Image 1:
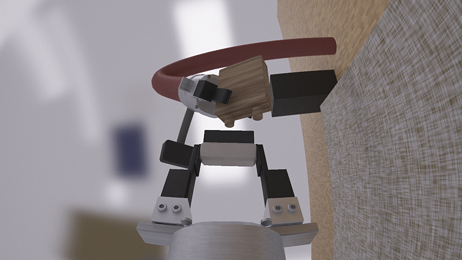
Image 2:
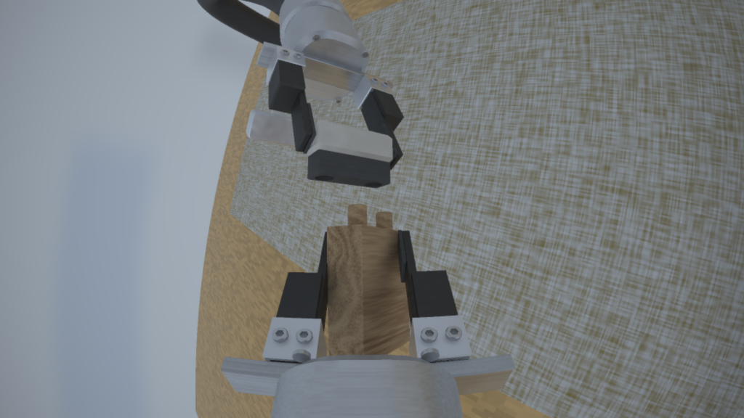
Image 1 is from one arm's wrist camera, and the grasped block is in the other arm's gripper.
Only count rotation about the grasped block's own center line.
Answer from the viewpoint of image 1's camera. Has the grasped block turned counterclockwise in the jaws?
no
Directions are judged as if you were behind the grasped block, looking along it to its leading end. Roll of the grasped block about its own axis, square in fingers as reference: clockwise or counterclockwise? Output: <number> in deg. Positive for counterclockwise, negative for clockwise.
29
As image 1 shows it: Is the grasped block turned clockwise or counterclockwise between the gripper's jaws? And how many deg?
29 deg clockwise
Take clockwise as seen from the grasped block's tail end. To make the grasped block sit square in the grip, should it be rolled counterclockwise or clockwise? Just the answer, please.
clockwise
